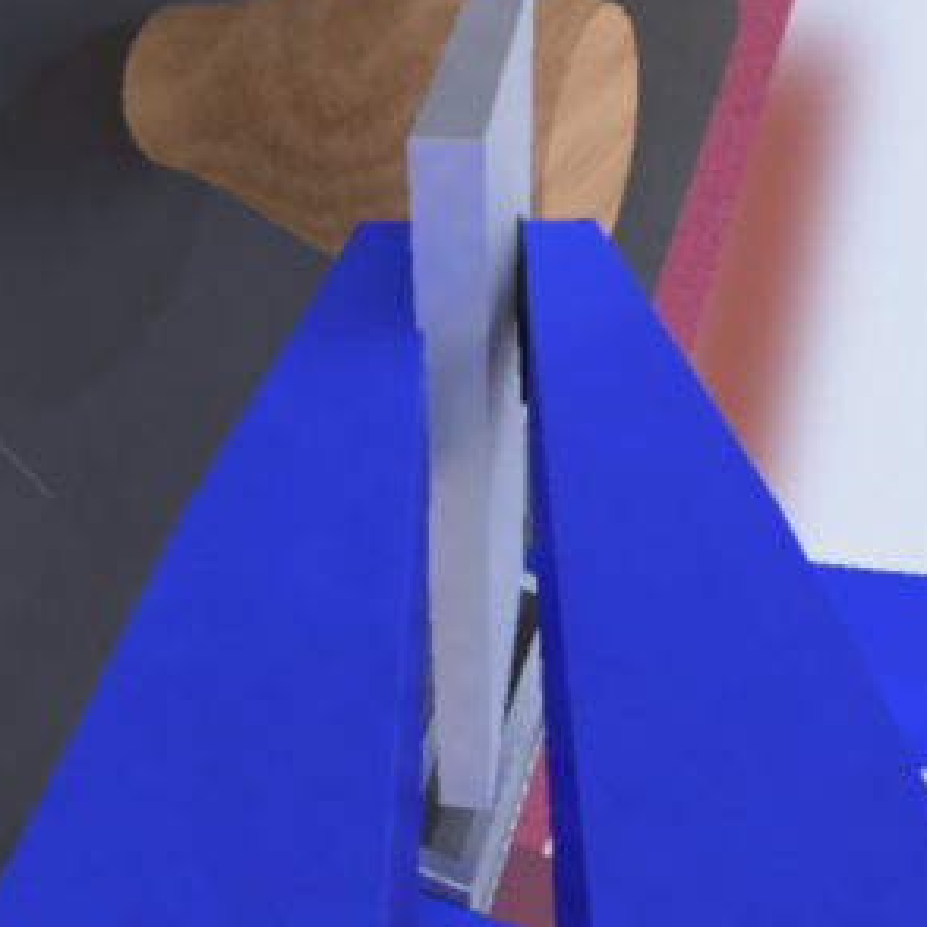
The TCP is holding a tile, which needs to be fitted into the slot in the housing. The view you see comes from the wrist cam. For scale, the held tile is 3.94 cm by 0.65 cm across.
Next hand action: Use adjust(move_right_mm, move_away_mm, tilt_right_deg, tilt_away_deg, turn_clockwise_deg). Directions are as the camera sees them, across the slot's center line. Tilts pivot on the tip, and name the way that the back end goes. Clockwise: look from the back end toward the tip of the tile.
adjust(-0.2, -0.5, 4, -15, 12)
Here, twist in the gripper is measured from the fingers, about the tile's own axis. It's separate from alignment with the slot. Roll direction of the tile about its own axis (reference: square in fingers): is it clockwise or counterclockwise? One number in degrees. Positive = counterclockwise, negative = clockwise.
-8
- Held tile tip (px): (485, 676)
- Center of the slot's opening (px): (481, 709)
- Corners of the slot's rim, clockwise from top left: (500, 580), (548, 597), (459, 862), (405, 839)
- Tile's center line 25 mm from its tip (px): (484, 555)
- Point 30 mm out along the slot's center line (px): (489, 627)
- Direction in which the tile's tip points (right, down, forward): [0.01, 0.83, 0.55]
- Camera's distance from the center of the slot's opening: 18.4 cm
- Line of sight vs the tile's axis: 36°
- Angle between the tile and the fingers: 90°
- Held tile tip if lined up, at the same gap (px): (484, 679)
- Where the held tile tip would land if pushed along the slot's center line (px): (483, 706)
